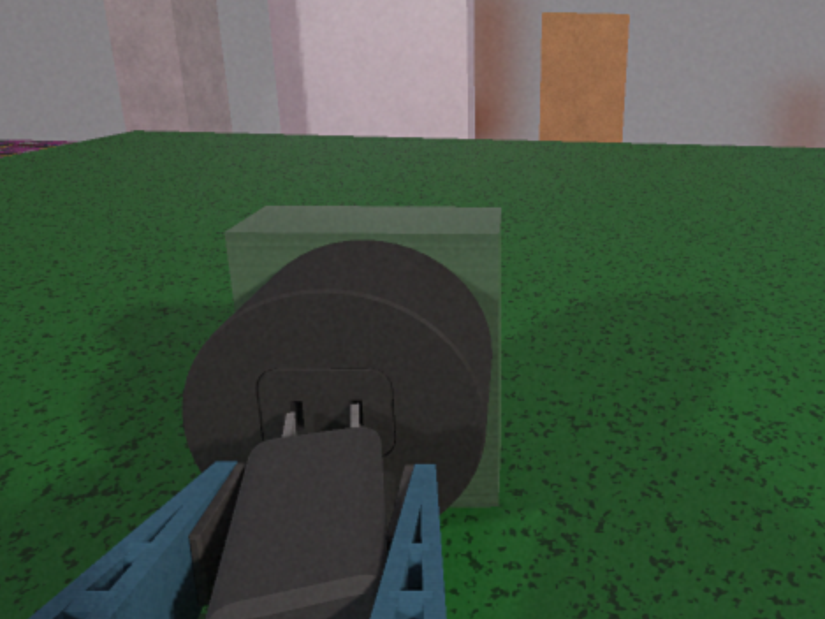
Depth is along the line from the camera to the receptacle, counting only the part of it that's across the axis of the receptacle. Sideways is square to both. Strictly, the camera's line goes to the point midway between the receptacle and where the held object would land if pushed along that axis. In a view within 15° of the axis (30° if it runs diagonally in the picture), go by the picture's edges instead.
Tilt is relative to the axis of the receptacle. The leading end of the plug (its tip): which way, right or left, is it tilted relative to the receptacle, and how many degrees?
Left, 13°
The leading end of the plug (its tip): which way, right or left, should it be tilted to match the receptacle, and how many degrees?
Right, 13°
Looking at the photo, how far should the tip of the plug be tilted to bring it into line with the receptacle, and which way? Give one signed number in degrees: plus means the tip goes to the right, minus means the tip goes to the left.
13°
